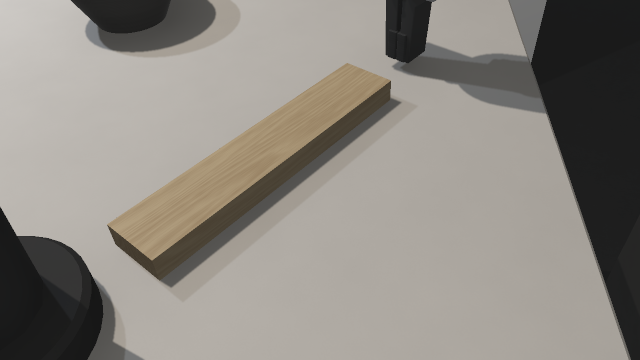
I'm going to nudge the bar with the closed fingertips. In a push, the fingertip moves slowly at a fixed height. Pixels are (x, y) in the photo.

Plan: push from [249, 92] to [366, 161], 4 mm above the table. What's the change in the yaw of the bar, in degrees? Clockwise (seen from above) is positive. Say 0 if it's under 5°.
41
